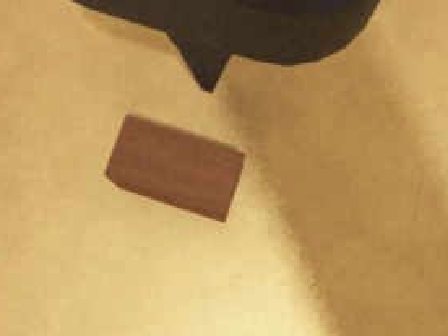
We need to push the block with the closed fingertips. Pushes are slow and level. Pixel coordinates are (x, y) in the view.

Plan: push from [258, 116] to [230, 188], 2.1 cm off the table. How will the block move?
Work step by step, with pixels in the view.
In the view, it goes mostly down.
The center of mass is at [178, 172].
The push's line passes right of the center of mass.
Pushing down, right of the center of mass, turns it clockwise.
Answer: It slides, and turns clockwise by about 35° (seen from above).
